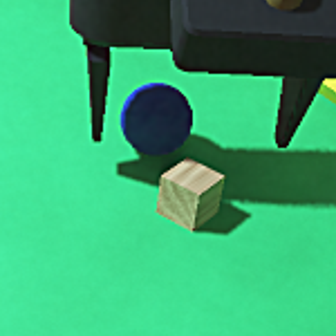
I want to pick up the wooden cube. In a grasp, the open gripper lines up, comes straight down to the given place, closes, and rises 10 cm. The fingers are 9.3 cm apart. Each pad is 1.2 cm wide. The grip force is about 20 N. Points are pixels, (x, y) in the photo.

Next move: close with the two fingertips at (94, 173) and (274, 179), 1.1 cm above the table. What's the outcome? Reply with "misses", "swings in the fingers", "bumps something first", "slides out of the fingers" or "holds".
slides out of the fingers
